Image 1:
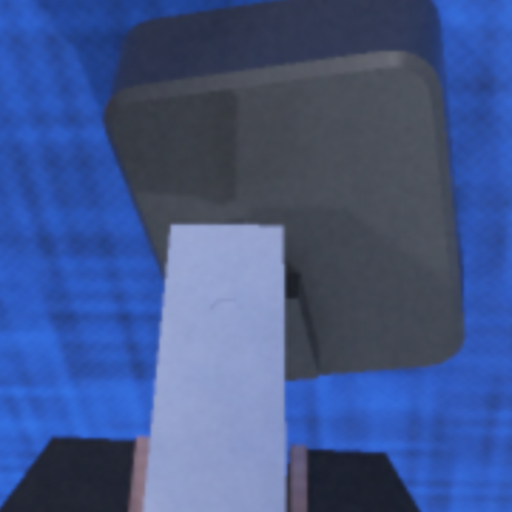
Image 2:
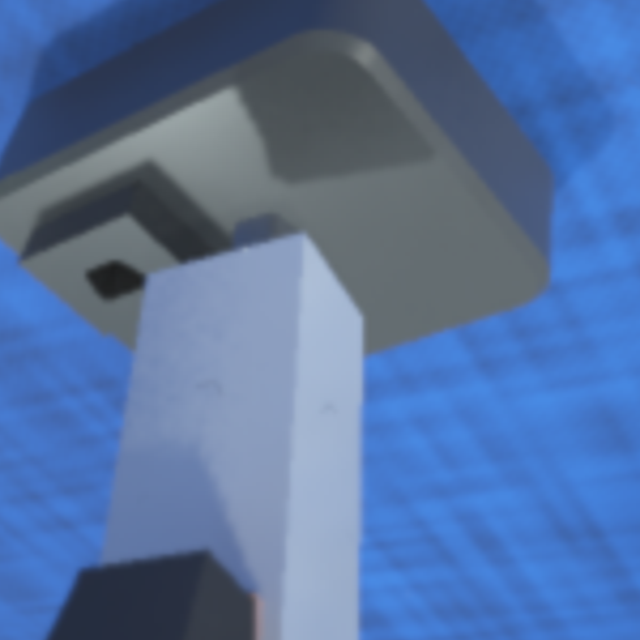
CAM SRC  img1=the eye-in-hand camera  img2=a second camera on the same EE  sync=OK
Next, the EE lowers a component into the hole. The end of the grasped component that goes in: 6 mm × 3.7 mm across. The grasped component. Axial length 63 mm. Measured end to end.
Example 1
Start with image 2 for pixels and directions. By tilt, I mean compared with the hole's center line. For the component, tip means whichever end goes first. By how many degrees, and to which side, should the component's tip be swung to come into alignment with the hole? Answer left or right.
7 degrees, right
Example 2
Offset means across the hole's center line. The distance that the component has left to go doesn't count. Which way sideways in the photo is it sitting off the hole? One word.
right
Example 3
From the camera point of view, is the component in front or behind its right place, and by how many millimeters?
In front, 14.2 mm
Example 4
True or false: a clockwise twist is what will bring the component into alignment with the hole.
False
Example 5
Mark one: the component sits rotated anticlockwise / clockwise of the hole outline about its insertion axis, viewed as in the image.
clockwise
